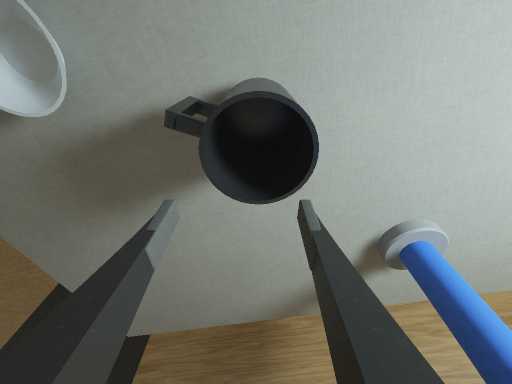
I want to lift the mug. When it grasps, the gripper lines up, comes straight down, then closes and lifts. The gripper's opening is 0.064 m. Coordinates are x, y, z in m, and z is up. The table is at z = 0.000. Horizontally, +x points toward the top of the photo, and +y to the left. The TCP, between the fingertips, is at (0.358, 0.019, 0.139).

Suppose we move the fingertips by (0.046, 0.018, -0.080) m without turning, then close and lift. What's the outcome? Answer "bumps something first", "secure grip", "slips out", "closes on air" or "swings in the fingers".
bumps something first
